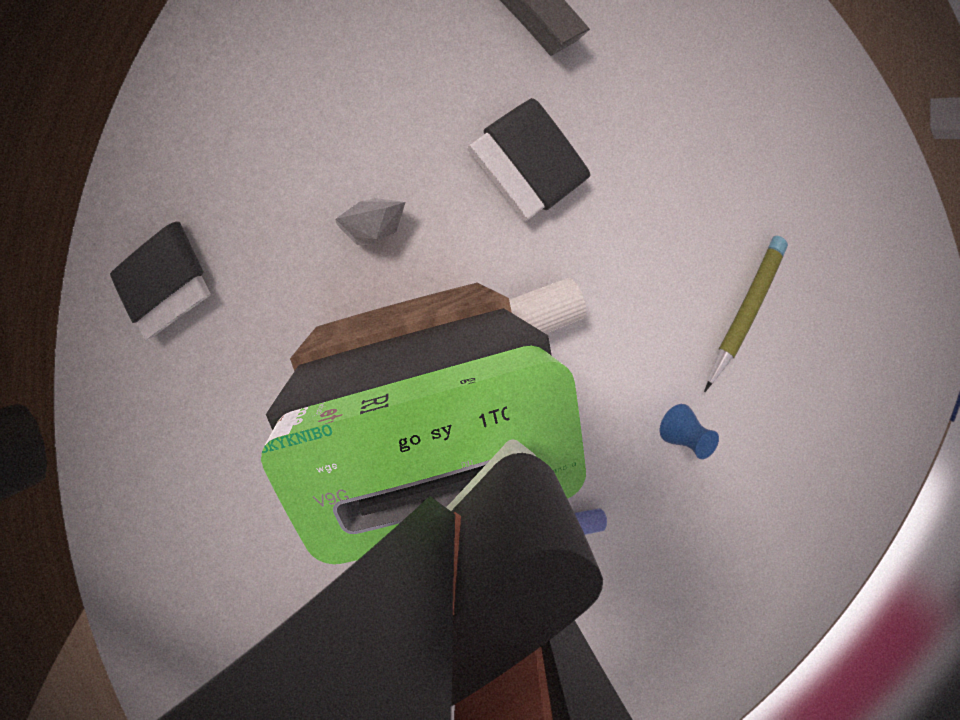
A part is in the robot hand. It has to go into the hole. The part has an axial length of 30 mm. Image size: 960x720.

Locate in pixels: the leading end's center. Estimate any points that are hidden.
[456, 520]

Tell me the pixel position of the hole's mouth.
[431, 496]

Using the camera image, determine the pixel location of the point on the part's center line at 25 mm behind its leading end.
[454, 633]

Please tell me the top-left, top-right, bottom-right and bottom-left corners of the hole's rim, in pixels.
[334, 505], [521, 453], [527, 482], [347, 532]

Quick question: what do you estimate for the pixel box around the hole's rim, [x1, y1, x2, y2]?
[334, 453, 527, 532]

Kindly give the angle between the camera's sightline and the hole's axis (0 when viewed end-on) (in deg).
35°

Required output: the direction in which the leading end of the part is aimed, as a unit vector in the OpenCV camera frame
[-0.04, -0.17, 0.98]

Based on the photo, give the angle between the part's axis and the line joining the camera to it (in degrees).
32°

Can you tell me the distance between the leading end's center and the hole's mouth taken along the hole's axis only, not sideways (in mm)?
8 mm

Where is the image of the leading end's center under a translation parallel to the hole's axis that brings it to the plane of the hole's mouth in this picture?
[449, 494]

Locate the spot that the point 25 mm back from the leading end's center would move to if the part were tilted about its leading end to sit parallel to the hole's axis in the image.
[491, 645]

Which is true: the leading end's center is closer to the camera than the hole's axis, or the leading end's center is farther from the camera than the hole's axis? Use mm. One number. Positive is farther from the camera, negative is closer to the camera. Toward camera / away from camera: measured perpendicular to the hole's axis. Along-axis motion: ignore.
0

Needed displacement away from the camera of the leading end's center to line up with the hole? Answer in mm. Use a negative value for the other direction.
0

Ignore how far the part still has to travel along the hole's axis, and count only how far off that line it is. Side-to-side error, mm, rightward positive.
3 mm

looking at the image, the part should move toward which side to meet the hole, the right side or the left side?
the left side

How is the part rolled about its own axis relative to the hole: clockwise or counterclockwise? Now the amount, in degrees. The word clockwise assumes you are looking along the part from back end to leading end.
counterclockwise, 36°

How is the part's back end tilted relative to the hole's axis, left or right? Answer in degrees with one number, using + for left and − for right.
9

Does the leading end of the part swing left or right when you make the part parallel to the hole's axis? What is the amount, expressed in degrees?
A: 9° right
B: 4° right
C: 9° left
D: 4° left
C

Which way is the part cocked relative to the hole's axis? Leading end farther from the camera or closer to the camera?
farther
